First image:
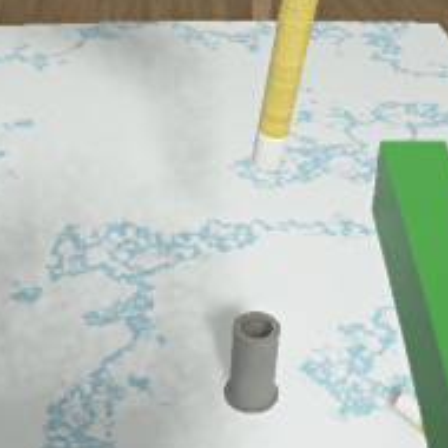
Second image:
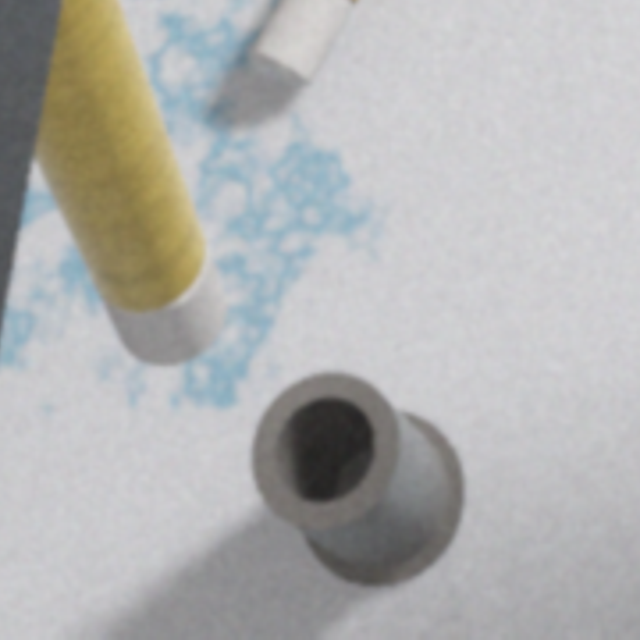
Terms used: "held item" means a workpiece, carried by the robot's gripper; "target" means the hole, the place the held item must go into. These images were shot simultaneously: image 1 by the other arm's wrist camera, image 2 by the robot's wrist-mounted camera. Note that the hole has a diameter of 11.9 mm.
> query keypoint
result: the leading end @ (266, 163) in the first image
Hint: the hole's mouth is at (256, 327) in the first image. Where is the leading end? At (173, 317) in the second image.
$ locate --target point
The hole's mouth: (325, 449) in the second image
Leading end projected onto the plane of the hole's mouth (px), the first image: (253, 329)
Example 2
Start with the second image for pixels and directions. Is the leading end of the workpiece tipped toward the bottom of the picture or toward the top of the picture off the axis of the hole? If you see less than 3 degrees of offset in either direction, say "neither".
Down
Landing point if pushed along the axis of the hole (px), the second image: (336, 454)
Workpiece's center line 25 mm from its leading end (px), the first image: (279, 100)
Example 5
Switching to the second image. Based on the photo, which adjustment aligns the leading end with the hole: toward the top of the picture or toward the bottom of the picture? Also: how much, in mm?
0.6 mm up
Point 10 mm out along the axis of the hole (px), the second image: (306, 433)
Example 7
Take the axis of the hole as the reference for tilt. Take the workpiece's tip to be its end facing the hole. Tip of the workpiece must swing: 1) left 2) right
2
